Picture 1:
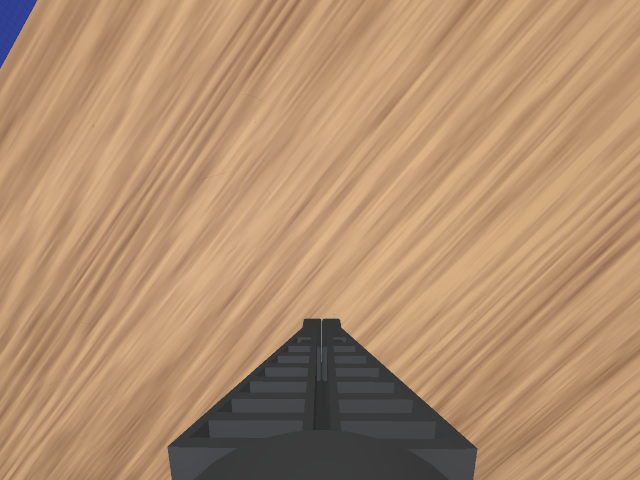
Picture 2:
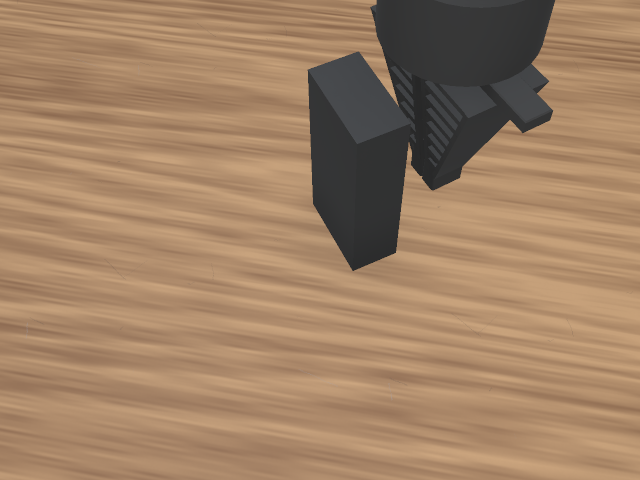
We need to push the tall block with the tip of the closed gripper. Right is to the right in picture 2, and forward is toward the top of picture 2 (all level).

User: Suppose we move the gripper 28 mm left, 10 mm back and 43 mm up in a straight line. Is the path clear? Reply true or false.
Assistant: false
